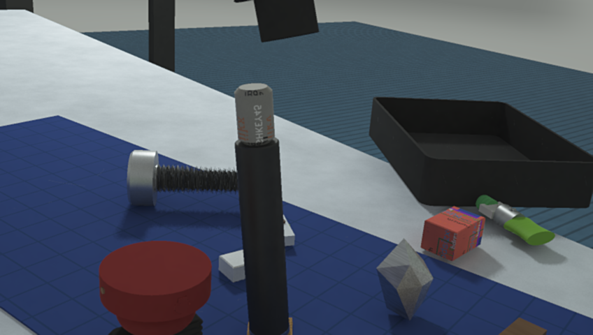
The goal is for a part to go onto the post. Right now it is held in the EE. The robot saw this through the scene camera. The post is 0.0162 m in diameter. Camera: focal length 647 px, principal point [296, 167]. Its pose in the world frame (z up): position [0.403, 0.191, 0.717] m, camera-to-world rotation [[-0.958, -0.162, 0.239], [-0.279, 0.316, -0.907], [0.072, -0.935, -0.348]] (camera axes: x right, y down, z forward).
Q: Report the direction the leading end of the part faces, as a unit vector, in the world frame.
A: [-0.28, 0.09, -0.96]
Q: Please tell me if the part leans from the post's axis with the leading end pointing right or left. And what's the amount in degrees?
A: 7° right
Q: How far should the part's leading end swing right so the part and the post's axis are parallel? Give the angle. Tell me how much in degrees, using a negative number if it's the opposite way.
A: -7
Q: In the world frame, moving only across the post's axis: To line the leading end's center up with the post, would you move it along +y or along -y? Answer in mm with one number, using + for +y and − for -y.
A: -7
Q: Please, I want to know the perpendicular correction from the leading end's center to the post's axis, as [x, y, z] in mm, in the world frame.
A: [19.4, -6.6, -1.9]
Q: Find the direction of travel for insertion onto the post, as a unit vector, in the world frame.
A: [-0.11, -0.03, -0.99]
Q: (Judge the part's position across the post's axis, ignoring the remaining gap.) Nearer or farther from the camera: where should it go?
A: farther
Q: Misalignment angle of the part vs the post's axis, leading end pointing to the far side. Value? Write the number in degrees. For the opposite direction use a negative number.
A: -10
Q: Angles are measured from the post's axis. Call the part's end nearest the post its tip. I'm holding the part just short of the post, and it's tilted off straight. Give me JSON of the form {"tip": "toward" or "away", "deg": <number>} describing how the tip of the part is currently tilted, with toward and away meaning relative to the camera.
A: {"tip": "toward", "deg": 10}
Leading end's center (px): [290, 37]
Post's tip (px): [253, 86]
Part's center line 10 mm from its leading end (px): [285, 11]
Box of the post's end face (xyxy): [238, 83, 267, 90]
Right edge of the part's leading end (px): [319, 32]
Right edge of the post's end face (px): [267, 85]
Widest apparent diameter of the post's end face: 29 px
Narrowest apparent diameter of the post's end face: 7 px
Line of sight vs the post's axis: 77°
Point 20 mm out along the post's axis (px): [249, 39]
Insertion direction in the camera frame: [0.04, 0.94, 0.35]
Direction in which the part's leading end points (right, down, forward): [0.18, 0.97, 0.18]
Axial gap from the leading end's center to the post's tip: 22 mm
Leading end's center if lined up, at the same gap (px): [249, 34]
